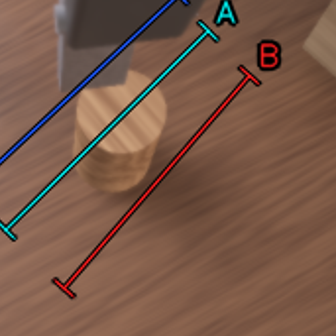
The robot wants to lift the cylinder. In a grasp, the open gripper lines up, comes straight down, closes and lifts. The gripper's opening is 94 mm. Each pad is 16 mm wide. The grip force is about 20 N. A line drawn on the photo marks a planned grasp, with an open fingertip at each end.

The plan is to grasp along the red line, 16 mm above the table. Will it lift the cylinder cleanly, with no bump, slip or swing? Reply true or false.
false
